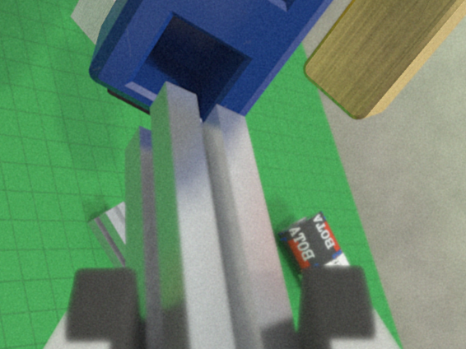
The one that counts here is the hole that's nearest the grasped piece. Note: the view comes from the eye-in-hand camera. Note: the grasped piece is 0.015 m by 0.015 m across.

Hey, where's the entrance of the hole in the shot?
(187, 72)

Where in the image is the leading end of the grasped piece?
(184, 133)

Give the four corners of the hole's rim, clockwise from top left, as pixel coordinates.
(173, 17), (245, 60), (201, 121), (131, 84)

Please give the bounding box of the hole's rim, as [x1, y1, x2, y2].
[131, 17, 245, 121]

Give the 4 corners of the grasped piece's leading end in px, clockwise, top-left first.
(165, 81), (244, 116), (200, 180), (124, 149)

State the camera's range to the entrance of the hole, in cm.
13.9 cm

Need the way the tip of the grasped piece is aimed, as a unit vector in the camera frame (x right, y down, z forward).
[-0.09, -0.65, 0.75]

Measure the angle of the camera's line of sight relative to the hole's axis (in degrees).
27 deg

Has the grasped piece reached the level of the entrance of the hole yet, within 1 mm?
no

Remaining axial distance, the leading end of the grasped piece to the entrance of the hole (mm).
21.9 mm

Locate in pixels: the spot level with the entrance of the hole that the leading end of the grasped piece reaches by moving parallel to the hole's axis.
(186, 73)

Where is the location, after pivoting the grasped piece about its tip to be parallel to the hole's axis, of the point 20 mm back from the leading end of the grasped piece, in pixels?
(180, 205)

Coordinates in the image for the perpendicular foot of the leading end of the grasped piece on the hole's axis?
(185, 131)

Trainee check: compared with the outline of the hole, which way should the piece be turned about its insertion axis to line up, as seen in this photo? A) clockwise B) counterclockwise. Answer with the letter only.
A

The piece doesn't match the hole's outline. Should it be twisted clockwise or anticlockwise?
clockwise

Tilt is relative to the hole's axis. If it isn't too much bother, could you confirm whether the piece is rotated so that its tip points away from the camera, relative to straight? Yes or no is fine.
No

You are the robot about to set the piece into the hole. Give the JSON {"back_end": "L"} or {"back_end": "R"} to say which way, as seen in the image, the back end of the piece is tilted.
{"back_end": "R"}

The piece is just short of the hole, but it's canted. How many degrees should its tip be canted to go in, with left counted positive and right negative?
-5°
